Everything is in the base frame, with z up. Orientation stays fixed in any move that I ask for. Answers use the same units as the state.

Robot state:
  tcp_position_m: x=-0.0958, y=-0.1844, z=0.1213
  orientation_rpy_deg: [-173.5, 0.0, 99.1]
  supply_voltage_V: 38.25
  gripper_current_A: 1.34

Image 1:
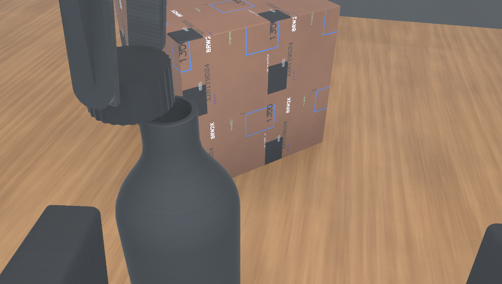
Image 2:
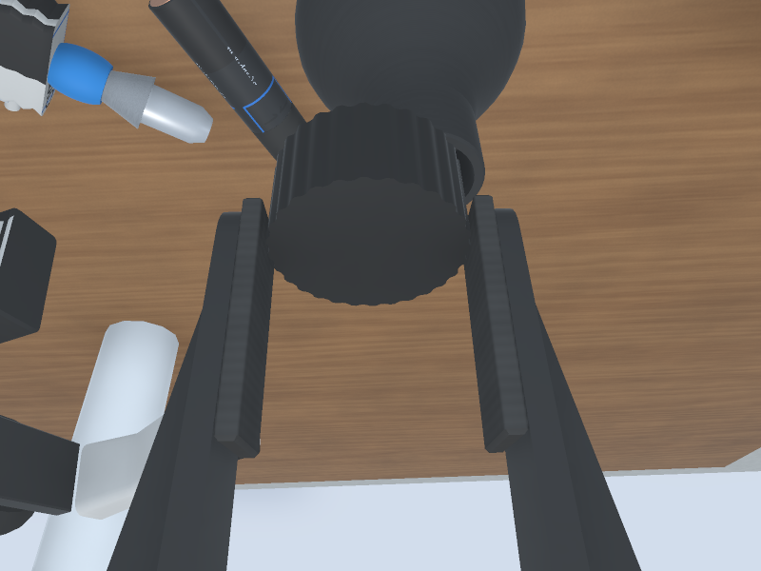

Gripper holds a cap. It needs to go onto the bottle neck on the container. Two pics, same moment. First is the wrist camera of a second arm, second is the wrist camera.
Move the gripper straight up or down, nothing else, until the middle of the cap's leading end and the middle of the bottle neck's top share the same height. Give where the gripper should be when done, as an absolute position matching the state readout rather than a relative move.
x=-0.0958, y=-0.1844, z=0.1141
